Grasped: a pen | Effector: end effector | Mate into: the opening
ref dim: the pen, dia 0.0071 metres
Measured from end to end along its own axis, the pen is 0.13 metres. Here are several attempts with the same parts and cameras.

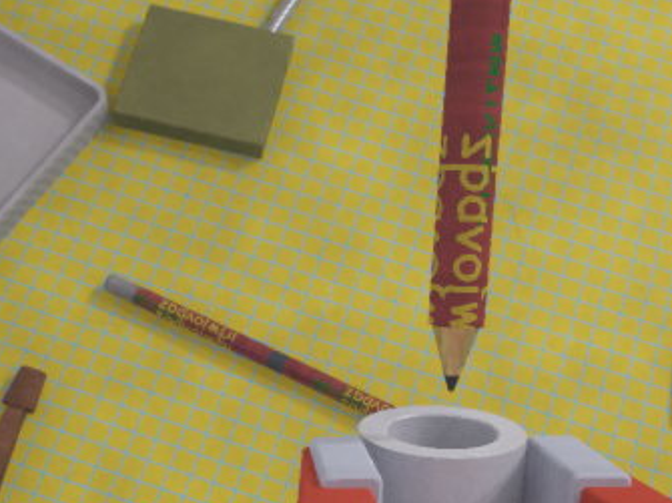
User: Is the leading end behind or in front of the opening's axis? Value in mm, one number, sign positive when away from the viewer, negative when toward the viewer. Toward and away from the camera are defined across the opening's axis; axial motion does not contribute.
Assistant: -3

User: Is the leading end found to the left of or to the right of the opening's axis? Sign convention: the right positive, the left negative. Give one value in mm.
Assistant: 1
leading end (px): (450,390)
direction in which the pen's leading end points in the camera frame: [-0.04, 0.98, 0.20]

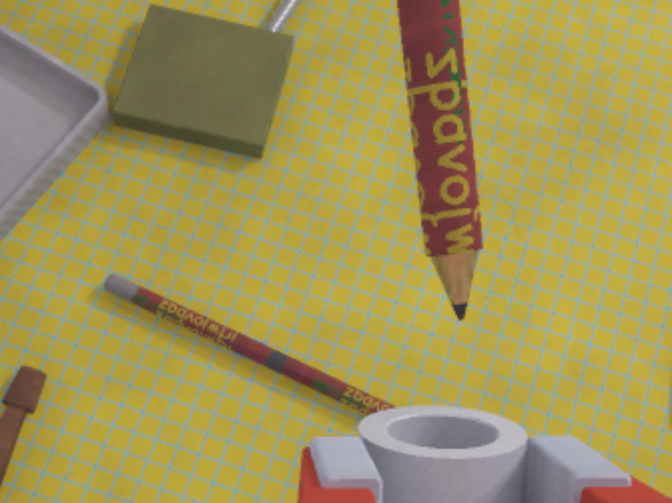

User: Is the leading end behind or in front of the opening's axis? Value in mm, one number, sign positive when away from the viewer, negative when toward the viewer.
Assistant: -5

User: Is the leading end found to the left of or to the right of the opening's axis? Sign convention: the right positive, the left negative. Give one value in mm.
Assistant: 2
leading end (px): (461,319)
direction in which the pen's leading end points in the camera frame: [0.15, 0.96, 0.22]

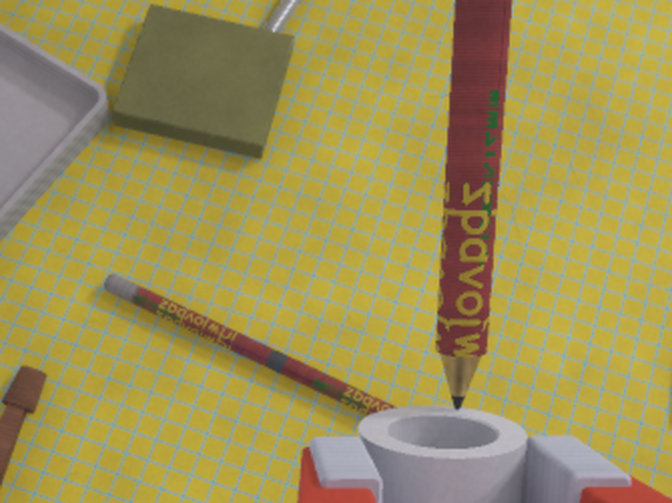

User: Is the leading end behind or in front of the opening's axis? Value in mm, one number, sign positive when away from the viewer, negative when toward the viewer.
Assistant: 10

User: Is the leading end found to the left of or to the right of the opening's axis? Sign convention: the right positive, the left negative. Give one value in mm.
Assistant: 2
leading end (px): (457,409)
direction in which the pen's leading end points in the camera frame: [0.00, 0.95, 0.30]

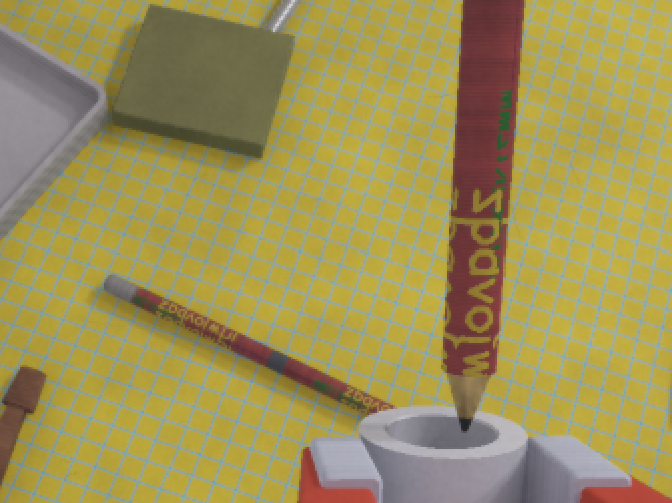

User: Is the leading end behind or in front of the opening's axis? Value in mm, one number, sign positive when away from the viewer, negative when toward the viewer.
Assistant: 0

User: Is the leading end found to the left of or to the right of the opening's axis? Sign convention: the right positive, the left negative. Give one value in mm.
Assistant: 3
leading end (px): (465,431)
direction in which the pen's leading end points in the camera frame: [0.00, 0.95, 0.30]

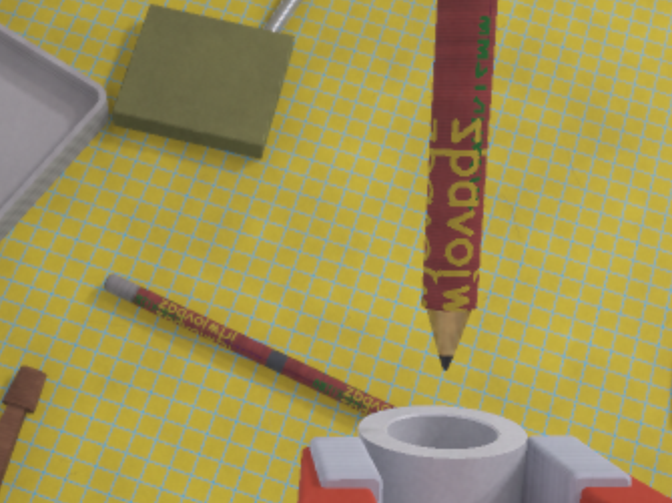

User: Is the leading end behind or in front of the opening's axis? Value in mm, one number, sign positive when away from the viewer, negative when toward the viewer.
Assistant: 0

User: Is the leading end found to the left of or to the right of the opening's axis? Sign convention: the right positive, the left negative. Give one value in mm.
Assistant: 0
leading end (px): (445,369)
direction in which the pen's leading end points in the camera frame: [0.00, 0.95, 0.30]

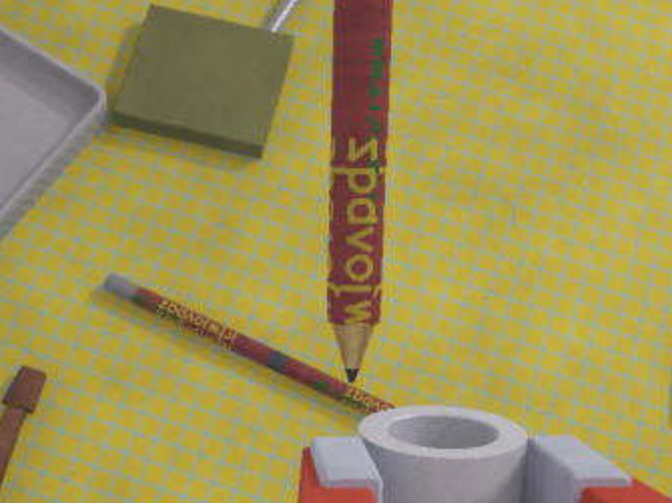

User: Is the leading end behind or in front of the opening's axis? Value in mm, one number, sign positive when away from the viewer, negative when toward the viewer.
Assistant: 0

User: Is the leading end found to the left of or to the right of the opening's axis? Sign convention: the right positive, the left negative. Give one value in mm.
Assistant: -12
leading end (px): (351,382)
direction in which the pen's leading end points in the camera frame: [0.00, 0.95, 0.30]

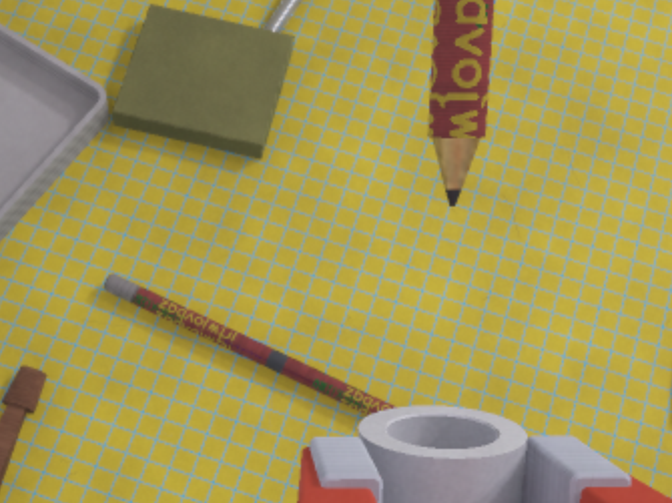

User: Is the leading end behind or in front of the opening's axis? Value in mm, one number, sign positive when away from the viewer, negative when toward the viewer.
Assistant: 2

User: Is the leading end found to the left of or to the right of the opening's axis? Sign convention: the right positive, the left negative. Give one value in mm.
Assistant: 0
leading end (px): (452,206)
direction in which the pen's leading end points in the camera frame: [0.00, 0.95, 0.30]

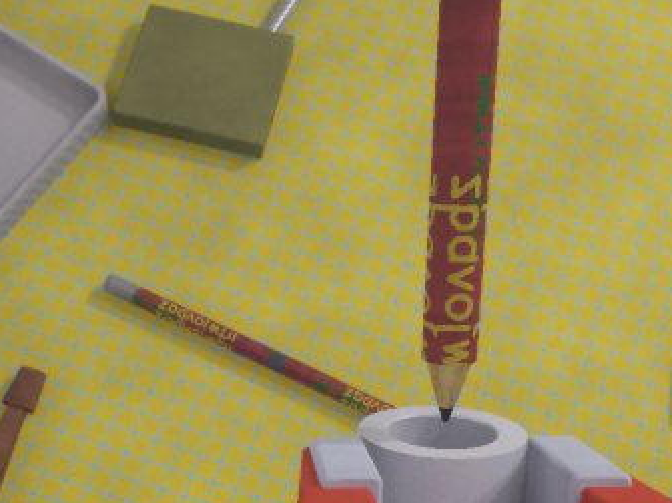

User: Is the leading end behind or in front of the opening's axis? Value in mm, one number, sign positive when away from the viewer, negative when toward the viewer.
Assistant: -2

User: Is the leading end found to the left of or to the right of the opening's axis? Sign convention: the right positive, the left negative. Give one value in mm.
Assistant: 0
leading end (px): (445,421)
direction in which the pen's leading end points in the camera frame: [0.00, 0.95, 0.30]
